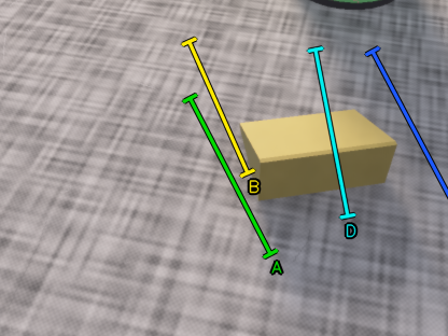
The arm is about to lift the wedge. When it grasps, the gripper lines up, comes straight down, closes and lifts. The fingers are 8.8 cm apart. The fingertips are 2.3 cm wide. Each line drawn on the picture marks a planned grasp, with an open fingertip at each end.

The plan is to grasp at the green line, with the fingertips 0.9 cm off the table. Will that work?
No.
